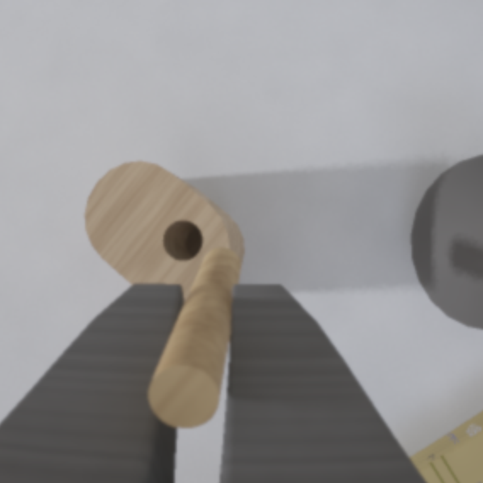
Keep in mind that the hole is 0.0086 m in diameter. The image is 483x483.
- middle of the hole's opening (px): (182, 240)
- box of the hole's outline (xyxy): [162, 220, 203, 261]
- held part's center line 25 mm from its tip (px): (210, 305)
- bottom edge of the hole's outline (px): (182, 261)
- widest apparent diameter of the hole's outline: 41 px
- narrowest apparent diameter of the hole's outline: 40 px
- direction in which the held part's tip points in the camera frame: [0.00, -0.14, 0.99]
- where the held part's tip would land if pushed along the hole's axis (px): (226, 265)
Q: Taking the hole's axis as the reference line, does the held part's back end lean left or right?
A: right
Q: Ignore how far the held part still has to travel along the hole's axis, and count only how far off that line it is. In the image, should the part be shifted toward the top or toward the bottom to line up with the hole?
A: Toward the top
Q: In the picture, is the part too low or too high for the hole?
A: It's too low in the picture.
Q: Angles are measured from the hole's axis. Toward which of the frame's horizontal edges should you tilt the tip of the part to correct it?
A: Toward the bottom edge
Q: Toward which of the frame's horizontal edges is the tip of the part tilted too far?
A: Toward the top edge
